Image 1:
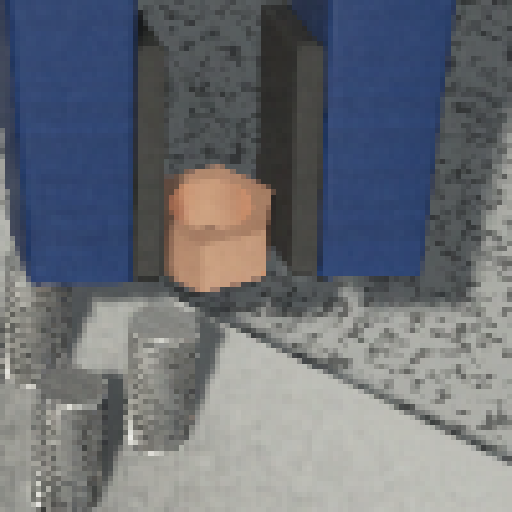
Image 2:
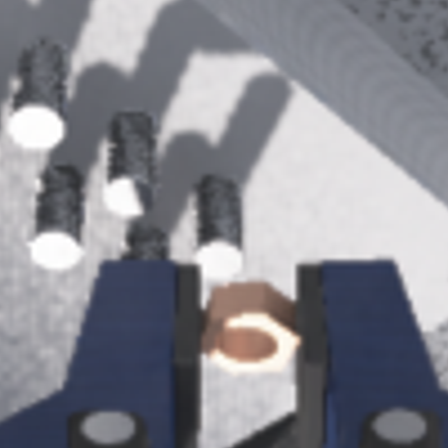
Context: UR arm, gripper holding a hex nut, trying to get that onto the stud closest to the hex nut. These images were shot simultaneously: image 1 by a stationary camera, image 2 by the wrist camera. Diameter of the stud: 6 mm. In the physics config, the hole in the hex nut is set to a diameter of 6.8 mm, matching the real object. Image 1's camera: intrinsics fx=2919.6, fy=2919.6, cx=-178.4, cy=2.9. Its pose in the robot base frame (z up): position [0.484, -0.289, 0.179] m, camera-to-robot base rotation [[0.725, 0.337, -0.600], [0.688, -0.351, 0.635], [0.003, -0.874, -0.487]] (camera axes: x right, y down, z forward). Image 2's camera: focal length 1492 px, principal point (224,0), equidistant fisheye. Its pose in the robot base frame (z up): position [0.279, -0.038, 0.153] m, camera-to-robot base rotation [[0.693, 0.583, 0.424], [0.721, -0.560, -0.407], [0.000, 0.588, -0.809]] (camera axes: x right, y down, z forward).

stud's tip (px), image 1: (163,322)
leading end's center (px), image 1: (210,253)
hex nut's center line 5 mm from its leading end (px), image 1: (210,205)
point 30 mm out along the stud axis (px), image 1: (186,11)
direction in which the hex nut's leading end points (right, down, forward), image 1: [0.06, 0.84, 0.54]
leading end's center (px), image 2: (249,307)
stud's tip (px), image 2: (218,261)
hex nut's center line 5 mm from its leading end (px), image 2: (247,343)
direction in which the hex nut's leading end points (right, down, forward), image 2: [0.07, -0.64, 0.77]
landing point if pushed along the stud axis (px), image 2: (248,262)
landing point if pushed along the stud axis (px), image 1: (204,322)
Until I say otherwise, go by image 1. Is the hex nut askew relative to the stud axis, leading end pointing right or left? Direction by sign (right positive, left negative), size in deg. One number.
3.1
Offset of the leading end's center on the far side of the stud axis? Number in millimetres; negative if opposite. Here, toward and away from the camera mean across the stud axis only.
0.6
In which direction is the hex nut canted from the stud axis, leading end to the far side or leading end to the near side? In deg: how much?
far side, 4.4 deg
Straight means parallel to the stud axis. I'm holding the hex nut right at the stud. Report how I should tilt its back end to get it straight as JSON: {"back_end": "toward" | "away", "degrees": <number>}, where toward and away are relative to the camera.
{"back_end": "away", "degrees": 4.4}
